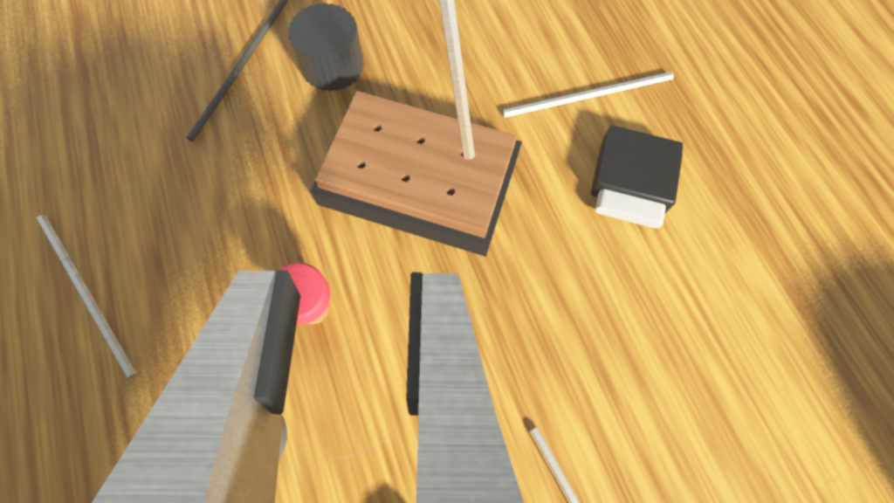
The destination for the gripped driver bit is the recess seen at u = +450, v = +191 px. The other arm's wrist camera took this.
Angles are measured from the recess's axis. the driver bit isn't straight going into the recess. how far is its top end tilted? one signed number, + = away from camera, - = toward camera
+16°
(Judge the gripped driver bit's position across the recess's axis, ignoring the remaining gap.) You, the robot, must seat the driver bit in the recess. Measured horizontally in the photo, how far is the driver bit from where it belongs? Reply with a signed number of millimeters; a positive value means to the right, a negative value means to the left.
+5 mm
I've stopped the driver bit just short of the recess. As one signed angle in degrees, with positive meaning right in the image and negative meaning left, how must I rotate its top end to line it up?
11°
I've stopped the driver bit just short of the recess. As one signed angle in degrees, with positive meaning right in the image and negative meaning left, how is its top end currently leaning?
-11°
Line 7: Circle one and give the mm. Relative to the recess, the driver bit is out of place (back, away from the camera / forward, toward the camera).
Forward, toward the camera, 10 mm
